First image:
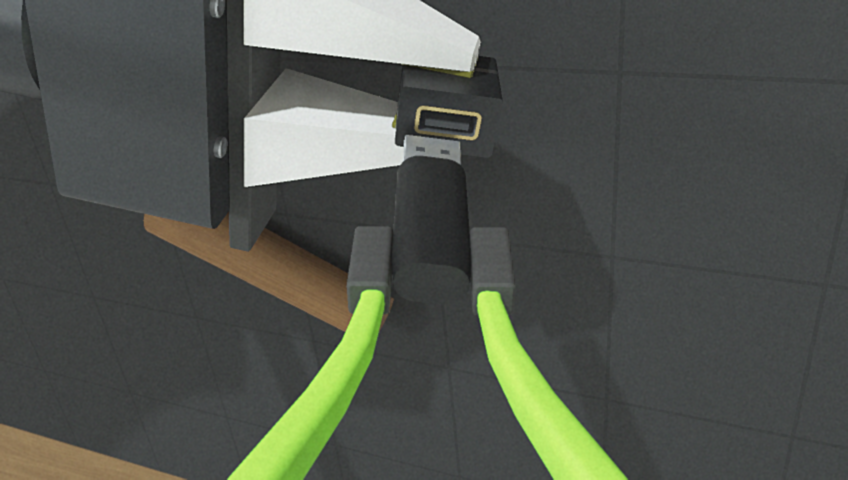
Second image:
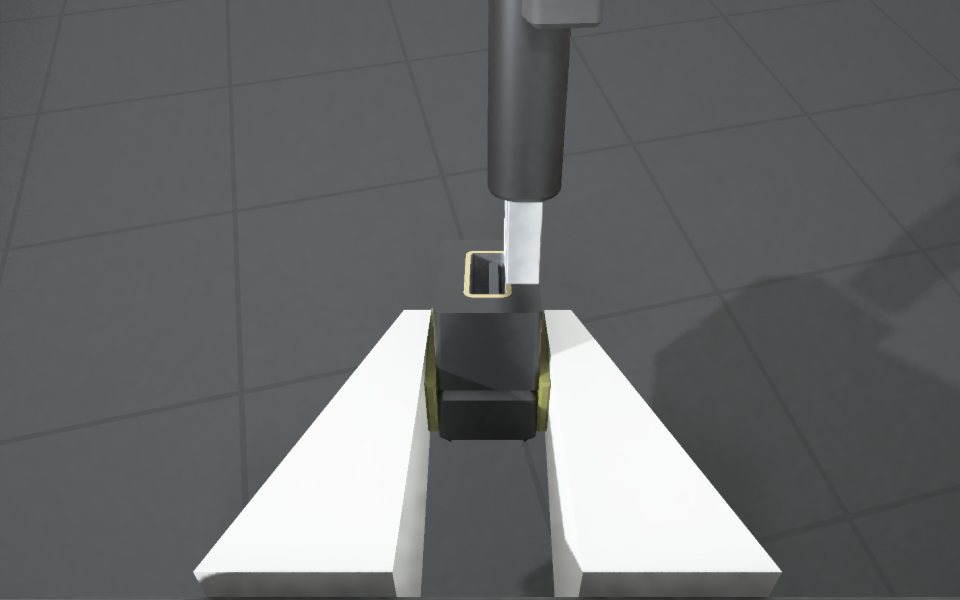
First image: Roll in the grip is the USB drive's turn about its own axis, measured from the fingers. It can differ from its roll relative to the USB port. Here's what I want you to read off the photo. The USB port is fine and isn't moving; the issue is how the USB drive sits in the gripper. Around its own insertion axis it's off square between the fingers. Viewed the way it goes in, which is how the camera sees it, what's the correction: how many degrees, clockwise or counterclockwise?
8 degrees counterclockwise
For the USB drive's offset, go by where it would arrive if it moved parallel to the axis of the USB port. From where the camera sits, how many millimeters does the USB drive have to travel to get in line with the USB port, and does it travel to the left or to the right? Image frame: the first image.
3.7 mm, to the right
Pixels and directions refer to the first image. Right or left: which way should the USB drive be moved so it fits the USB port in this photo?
right
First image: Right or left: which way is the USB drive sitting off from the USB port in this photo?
left
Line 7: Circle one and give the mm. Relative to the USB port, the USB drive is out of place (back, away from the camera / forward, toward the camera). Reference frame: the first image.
Back, away from the camera, 4.1 mm
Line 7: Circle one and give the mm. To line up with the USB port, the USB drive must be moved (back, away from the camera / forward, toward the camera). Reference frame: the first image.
Forward, toward the camera, 4.1 mm
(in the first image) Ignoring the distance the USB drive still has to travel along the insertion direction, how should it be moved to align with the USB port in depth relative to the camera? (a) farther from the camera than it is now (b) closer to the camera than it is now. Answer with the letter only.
b
